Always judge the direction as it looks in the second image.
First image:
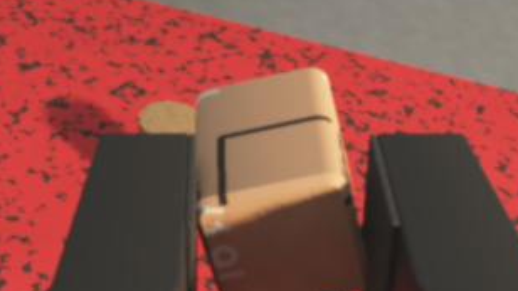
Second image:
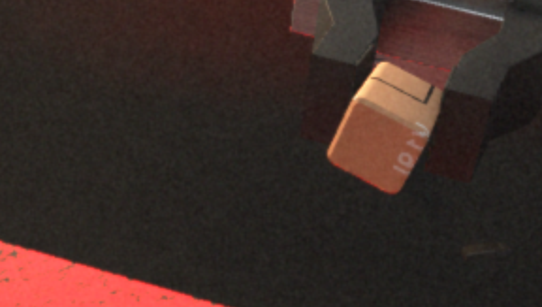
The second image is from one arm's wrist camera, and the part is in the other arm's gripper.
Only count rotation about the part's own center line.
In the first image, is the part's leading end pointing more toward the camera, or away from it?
away

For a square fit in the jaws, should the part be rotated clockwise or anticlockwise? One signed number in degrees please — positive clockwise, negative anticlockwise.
-14
